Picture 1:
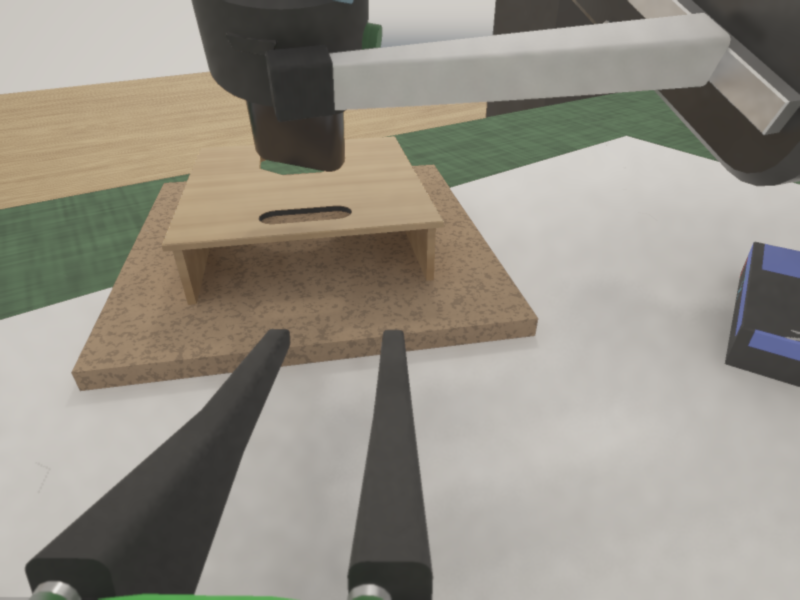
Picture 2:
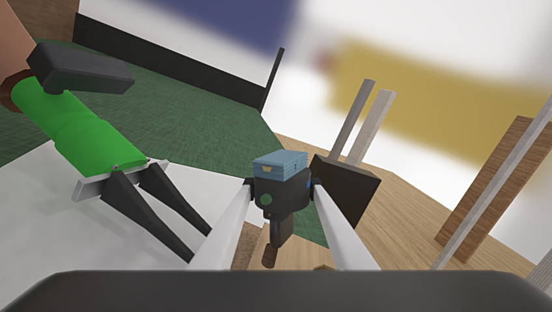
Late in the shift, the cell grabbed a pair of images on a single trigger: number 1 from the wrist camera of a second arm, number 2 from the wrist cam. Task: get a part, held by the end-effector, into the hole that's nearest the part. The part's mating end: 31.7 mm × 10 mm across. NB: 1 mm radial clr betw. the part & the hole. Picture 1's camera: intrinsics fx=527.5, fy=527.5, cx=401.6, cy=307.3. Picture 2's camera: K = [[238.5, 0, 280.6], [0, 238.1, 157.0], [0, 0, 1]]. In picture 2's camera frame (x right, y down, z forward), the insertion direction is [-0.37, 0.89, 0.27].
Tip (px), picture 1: (300, 157)
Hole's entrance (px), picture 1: (305, 214)
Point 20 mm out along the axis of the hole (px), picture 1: (299, 160)
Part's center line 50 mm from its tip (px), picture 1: (283, 9)
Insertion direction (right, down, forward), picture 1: [0.00, 0.82, 0.57]
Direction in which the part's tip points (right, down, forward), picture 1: [-0.07, 0.56, 0.83]
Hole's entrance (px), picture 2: (270, 255)
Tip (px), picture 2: (282, 238)
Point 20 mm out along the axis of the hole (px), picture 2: (278, 236)
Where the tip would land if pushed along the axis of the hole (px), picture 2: (273, 256)
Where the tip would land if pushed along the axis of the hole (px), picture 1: (306, 210)
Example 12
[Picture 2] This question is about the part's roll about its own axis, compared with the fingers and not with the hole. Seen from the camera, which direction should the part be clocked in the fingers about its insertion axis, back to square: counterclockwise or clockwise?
counterclockwise
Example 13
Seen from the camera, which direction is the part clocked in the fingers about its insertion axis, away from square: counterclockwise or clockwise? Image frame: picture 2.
clockwise
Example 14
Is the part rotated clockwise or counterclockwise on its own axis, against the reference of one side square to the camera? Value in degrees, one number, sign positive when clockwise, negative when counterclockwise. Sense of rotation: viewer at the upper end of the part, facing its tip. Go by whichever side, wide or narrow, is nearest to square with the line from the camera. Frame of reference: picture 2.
28
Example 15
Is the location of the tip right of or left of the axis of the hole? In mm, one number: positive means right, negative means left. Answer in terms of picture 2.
3.6
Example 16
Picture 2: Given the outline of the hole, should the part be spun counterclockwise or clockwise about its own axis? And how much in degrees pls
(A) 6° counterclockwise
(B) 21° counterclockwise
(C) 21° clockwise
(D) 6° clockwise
B
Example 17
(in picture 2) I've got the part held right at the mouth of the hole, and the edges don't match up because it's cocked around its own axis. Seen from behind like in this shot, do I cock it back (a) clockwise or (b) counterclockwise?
b
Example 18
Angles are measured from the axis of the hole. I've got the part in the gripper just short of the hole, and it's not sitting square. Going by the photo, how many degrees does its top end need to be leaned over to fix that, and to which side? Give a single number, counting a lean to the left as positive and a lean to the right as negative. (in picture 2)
-22°
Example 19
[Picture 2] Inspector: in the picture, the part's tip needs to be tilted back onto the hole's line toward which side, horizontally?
Left
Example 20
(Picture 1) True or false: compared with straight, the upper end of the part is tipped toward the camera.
True
